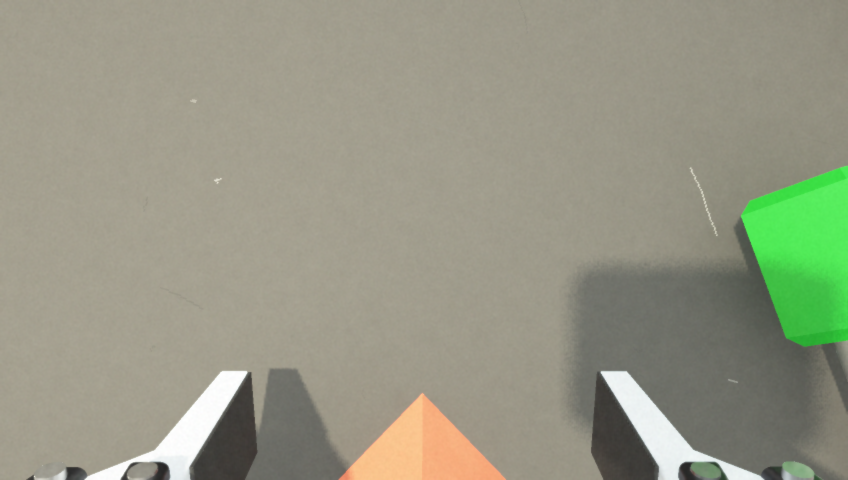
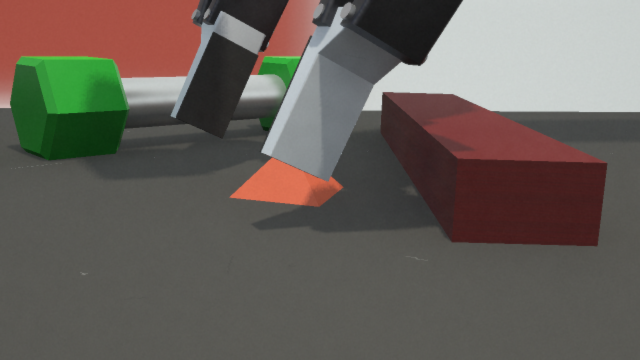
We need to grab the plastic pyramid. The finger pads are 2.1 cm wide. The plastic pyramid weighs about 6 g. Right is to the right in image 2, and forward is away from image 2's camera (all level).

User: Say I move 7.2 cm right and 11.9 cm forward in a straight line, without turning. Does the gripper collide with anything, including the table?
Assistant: Yes.
